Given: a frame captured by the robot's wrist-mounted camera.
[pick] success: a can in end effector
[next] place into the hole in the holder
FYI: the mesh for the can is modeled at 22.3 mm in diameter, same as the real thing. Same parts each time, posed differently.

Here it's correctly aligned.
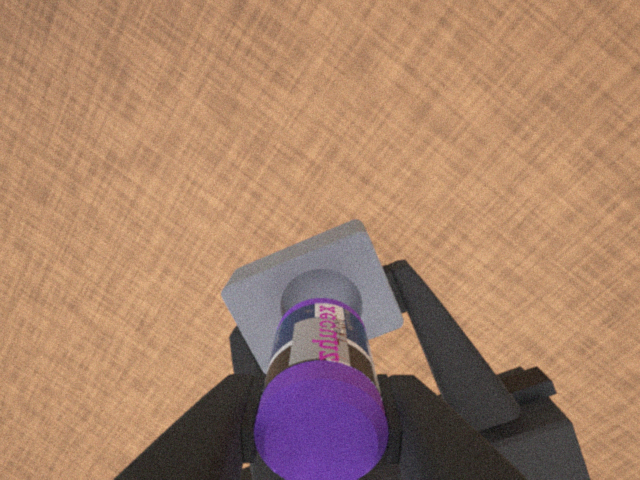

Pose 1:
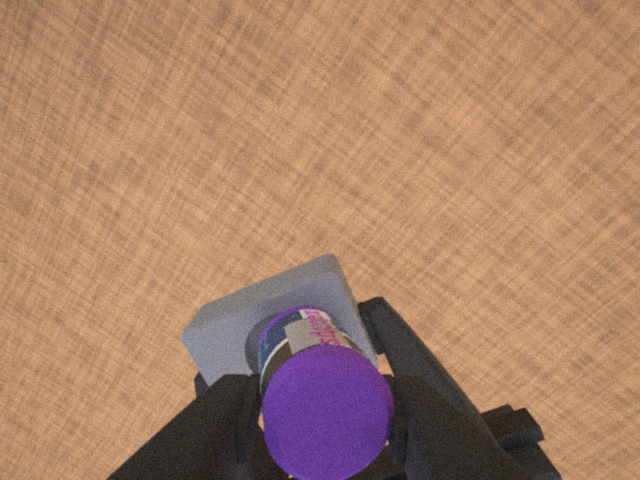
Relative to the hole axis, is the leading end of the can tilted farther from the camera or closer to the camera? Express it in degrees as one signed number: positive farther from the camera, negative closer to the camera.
+12

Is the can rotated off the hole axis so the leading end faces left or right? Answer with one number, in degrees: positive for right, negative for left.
-10
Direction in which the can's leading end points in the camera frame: [-0.20, -0.09, 0.98]
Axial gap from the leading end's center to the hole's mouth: 5.0 mm

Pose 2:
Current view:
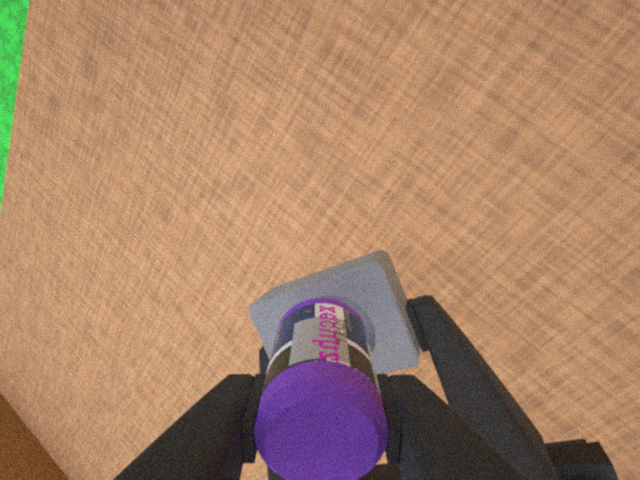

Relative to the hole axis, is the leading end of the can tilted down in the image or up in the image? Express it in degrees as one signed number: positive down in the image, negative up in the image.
-4

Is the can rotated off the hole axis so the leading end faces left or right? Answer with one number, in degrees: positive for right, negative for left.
-17
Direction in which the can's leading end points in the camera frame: [0.00, -0.28, 0.96]
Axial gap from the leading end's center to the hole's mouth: 16.4 mm

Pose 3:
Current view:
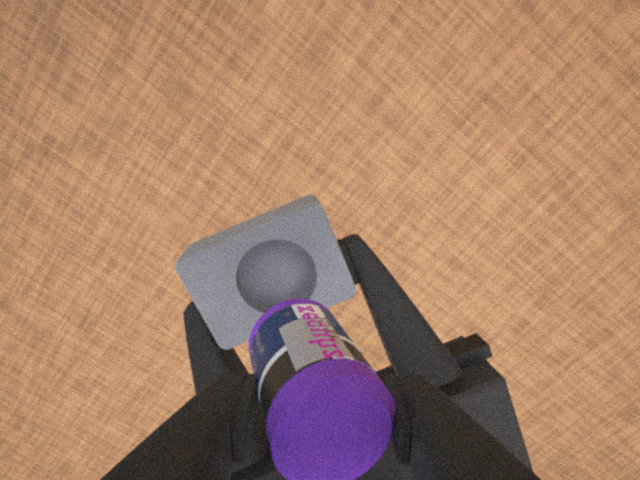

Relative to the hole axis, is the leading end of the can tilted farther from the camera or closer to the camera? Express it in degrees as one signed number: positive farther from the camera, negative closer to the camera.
0

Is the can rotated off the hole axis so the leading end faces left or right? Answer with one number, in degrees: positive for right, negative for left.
-11
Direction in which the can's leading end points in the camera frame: [-0.31, -0.27, 0.91]
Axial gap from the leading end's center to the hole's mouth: 21.0 mm

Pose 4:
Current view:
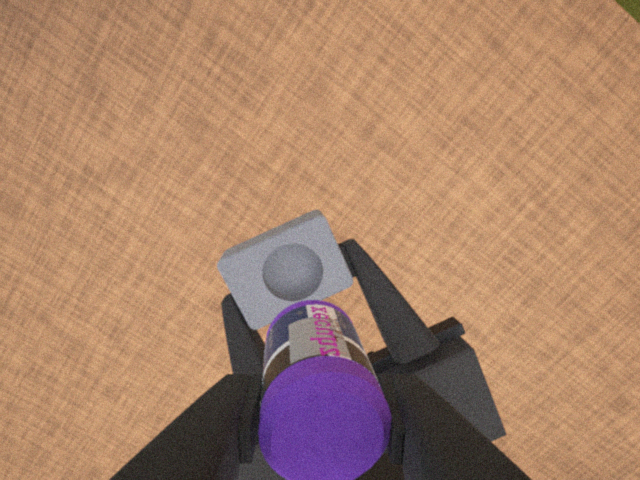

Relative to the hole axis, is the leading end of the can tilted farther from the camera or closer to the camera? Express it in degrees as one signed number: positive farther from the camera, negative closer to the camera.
0

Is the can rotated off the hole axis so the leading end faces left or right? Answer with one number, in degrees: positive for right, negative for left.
0
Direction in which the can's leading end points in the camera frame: [-0.11, -0.23, 0.97]
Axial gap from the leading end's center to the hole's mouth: 53.0 mm

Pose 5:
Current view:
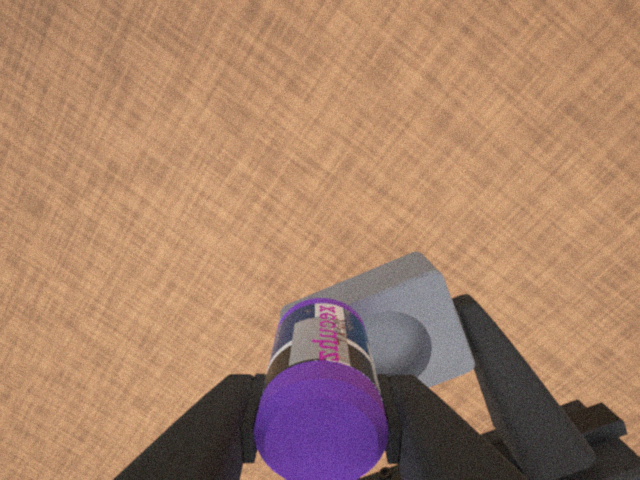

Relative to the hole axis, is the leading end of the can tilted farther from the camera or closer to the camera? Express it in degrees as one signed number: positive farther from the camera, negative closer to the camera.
0

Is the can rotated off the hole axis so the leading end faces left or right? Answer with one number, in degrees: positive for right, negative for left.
+2
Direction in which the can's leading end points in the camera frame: [0.00, -0.28, 0.96]
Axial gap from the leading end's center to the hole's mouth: 2.6 mm

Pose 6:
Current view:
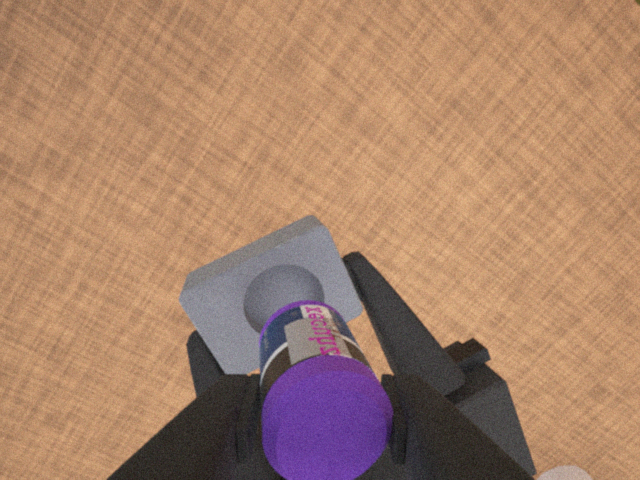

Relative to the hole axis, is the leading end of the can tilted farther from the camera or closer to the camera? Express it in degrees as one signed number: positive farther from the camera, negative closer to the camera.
+3

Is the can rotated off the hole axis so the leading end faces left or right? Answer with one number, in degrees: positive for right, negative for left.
+1
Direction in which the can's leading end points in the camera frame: [-0.18, -0.22, 0.96]
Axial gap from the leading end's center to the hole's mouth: 17.3 mm
